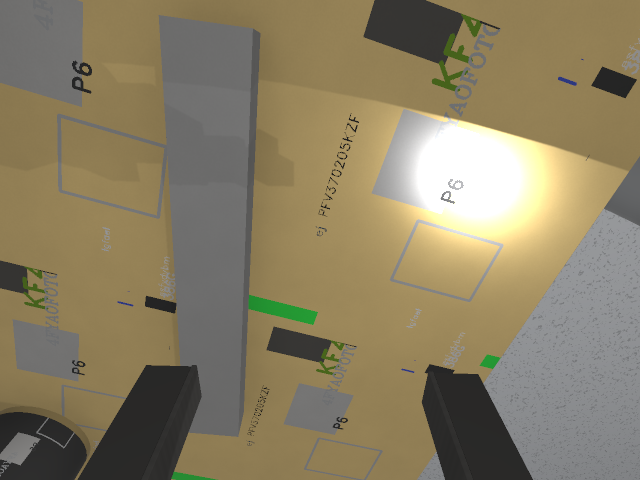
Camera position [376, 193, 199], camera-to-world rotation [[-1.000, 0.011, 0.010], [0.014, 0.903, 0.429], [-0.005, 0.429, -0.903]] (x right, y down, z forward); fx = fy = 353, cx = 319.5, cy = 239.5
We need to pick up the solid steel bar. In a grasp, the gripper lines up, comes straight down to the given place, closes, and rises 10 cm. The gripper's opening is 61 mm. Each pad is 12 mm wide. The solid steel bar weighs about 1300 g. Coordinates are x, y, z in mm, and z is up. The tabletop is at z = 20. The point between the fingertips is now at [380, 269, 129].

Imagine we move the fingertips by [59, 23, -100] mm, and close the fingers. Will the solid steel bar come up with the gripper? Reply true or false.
true
